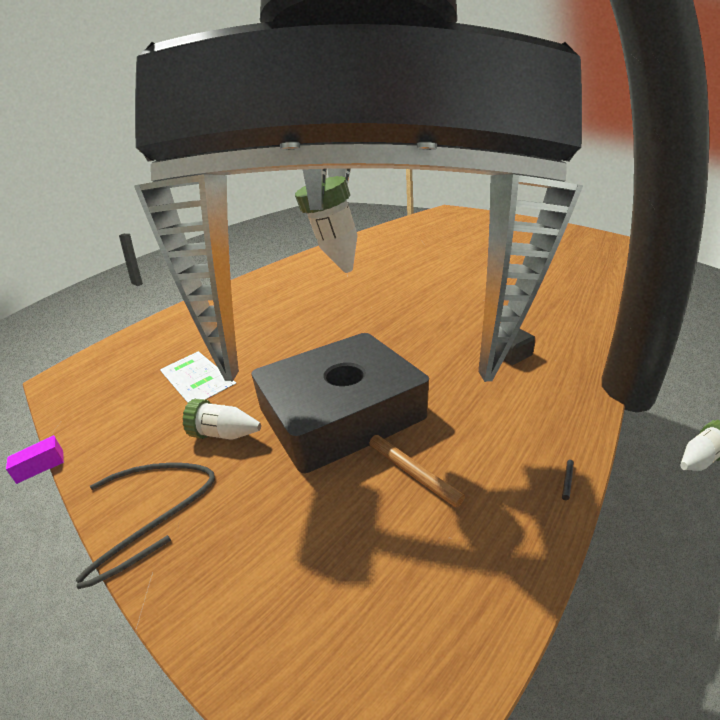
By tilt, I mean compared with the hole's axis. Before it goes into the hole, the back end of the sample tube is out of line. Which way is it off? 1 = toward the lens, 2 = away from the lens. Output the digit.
1
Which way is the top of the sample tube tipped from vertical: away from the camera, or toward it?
toward
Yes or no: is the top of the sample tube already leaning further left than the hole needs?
yes
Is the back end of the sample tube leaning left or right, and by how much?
Left, 12°
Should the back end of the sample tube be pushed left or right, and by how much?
Right, 12°
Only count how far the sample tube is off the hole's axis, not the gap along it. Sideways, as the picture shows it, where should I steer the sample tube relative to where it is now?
Further left
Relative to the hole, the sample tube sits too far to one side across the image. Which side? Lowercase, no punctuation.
right
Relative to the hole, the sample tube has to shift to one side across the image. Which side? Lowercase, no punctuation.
left
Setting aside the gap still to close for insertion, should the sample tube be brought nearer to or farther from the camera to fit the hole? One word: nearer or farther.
farther
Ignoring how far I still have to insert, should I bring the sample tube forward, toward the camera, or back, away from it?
I should bring it back.
